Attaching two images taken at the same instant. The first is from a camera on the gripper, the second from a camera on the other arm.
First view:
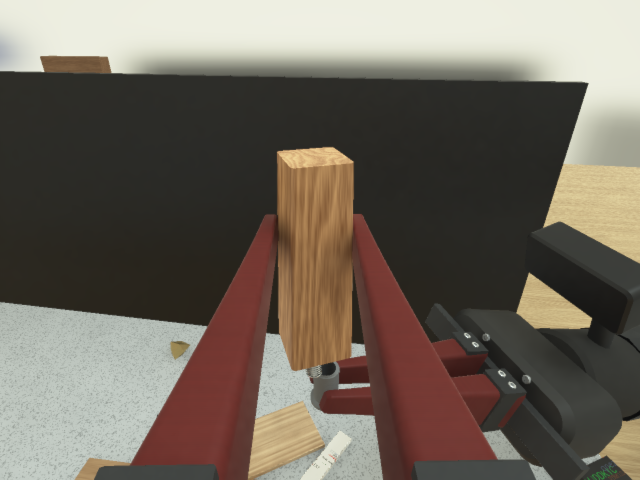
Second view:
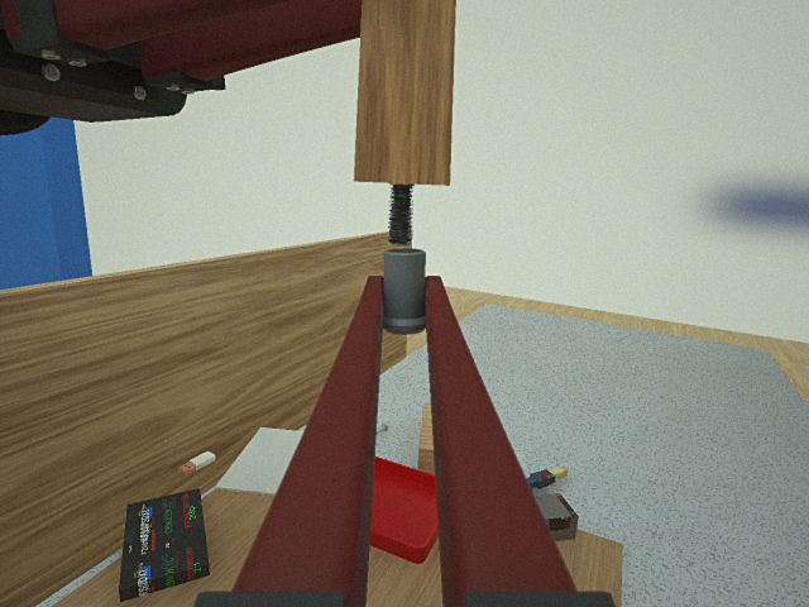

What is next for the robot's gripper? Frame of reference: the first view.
Tilt the gripped leg's back end 3° towards the camera, pivoting on its leading end. Move the gripped leg 5.9 mm right and 3.5 mm away from the camera. Then slide it straight in.
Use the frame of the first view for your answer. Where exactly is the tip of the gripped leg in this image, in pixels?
[313, 371]
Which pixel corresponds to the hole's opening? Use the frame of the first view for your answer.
[326, 367]
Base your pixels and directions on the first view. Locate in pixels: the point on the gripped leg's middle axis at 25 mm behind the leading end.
[313, 331]
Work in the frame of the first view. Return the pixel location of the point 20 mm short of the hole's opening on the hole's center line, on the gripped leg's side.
[326, 337]
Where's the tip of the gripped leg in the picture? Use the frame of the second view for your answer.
[399, 244]
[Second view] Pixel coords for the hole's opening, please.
[404, 250]
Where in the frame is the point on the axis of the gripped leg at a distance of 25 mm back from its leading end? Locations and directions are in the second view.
[403, 159]
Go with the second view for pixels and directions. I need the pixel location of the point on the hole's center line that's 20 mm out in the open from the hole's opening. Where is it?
[404, 180]
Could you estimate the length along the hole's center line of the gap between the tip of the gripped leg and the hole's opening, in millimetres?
1.1
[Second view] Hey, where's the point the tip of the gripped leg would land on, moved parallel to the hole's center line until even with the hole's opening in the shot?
[399, 247]
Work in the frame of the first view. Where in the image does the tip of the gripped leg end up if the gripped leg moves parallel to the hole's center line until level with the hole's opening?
[313, 373]
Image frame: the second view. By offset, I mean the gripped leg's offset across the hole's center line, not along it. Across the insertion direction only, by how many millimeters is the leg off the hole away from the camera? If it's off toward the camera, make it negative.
+6.7 mm
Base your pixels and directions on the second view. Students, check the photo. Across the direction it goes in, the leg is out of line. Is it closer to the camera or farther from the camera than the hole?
Farther
